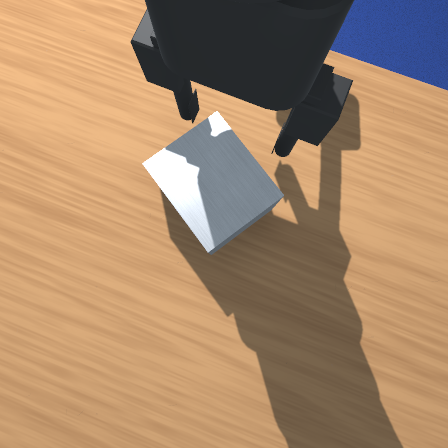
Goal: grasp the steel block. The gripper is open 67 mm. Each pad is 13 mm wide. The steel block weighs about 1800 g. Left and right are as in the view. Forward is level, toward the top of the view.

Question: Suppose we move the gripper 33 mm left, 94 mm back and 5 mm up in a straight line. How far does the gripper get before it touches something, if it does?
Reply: About 30 mm
